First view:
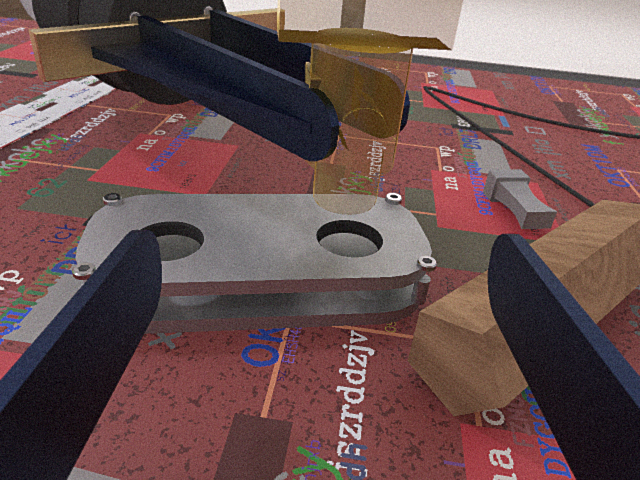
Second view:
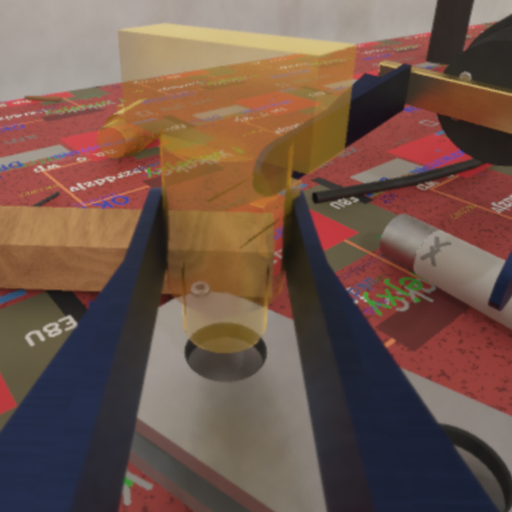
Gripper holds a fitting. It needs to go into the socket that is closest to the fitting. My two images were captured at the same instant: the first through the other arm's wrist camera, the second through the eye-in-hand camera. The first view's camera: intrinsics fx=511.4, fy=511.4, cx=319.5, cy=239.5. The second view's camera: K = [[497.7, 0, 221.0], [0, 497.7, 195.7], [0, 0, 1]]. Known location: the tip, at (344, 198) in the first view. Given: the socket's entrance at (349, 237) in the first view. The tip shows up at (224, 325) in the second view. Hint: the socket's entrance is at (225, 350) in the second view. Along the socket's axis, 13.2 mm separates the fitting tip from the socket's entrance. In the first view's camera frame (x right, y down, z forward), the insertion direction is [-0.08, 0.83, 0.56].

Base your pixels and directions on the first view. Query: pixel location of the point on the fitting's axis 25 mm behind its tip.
(352, 129)

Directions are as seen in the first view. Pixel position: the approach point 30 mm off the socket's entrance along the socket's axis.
(359, 159)

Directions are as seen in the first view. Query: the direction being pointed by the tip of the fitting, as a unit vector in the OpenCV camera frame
[-0.07, 0.83, 0.56]

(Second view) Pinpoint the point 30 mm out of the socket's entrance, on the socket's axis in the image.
(226, 261)

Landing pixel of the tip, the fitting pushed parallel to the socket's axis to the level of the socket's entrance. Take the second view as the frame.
(224, 362)

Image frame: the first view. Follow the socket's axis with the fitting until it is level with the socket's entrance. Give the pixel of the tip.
(340, 231)

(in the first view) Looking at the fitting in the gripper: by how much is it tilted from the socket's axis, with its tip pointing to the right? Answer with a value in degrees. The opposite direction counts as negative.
0

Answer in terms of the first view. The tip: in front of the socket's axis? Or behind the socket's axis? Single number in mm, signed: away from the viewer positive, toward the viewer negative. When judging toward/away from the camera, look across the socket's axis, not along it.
3.4

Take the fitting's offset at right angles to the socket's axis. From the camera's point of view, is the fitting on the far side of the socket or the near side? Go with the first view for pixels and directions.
The far side

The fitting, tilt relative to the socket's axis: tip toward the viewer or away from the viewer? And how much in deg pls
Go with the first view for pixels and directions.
0°

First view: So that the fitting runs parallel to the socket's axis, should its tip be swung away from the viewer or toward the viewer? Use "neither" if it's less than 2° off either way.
neither

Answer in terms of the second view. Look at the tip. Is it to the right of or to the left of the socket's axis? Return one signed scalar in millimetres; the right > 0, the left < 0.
-0.3

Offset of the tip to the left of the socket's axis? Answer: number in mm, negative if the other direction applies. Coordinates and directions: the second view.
0.3

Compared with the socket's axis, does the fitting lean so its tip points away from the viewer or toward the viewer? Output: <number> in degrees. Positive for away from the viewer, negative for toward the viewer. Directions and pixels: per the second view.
0
